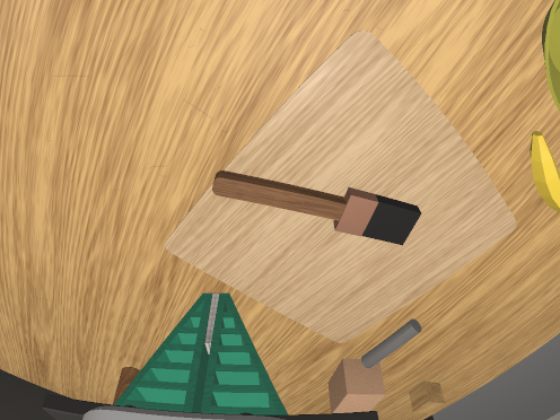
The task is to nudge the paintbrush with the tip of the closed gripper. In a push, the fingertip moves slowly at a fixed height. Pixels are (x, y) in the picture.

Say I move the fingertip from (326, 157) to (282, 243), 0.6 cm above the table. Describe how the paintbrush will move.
It slides, and turns counterclockwise by about 40° (seen from above).
